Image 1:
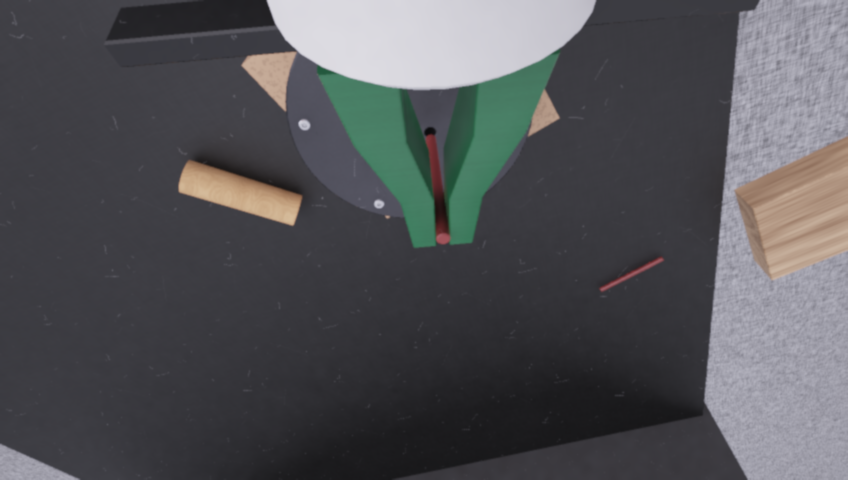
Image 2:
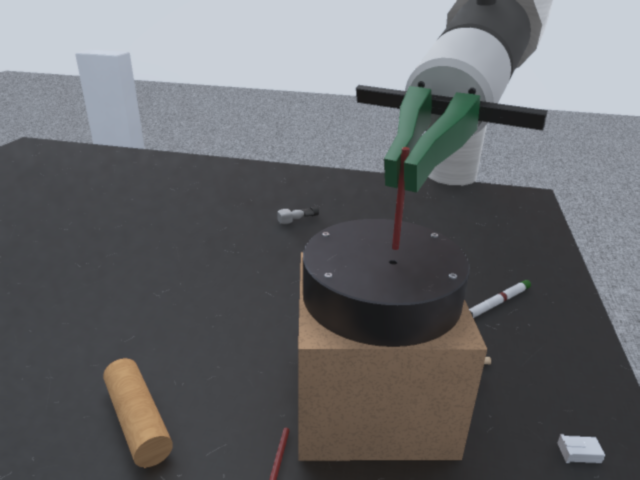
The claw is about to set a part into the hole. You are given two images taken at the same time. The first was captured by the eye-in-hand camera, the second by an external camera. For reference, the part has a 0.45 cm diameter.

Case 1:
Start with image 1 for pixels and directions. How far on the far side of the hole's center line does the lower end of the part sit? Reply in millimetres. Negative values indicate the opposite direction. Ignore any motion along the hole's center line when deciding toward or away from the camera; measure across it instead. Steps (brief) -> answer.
Image 1: tip at (430, 138), hole at (430, 132)
Image 2: tip at (395, 248), hole at (393, 262)
Let g be the gap along the axis, d the offset away from image 1's camera, and s the offset to the right in image 1
s ≈ -0.1 mm
In image 1 it looks 2.6 mm out along the axis: 0.47 g + 0.88 d = 2.6
In image 2 it looks 8.6 mm out along the axis: 0.86 g - 0.49 d - 0.14 s = 8.6
Solving: g = 8.9 mm, d = -1.8 mm
Final answer: -1.8
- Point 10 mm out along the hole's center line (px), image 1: (431, 143)
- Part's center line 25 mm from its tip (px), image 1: (434, 170)
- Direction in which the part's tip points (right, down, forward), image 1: [-0.05, -0.65, 0.76]
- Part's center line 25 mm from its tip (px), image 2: (399, 213)
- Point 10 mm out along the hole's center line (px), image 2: (394, 248)
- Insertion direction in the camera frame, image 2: [-0.02, 0.88, 0.48]
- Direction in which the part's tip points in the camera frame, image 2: [-0.02, 0.88, 0.48]
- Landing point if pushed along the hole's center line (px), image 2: (394, 260)
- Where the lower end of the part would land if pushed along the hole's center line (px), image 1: (429, 129)
